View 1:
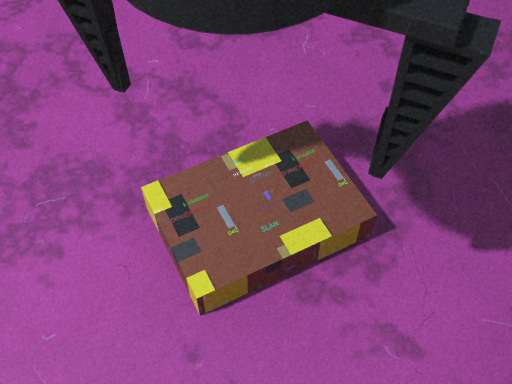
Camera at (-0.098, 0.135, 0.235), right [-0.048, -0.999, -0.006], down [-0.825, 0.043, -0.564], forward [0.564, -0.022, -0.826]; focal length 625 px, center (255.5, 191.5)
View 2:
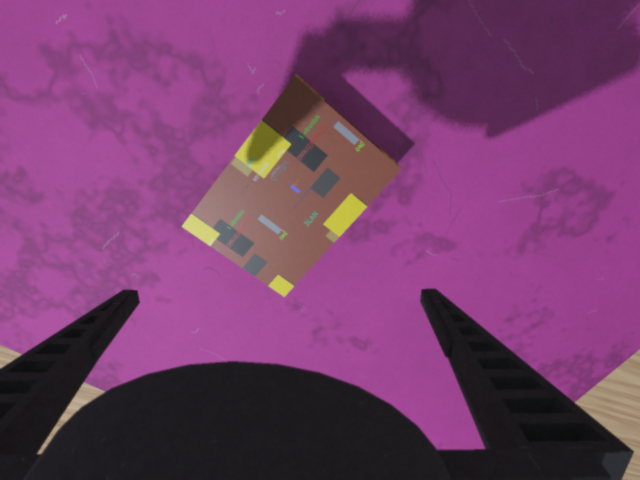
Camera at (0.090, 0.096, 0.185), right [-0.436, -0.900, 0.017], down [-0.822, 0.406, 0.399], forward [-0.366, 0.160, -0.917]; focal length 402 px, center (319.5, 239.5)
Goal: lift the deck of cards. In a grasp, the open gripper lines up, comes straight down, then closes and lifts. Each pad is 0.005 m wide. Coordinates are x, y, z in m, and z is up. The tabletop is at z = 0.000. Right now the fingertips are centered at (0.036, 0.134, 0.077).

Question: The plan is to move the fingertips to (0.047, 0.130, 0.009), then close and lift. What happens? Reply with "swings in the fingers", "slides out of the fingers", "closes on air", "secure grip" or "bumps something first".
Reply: secure grip

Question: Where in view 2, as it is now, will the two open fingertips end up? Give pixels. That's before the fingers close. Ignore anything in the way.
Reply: (192, 192) and (384, 192)

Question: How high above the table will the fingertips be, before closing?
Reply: 0.009 m
